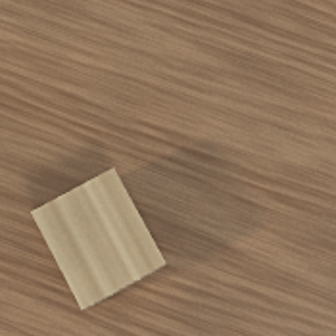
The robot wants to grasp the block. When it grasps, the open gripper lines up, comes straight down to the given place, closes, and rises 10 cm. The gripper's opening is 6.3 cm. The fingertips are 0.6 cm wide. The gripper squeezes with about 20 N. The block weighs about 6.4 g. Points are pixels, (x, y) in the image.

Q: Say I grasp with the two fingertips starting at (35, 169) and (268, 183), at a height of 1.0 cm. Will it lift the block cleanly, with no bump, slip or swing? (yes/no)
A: no
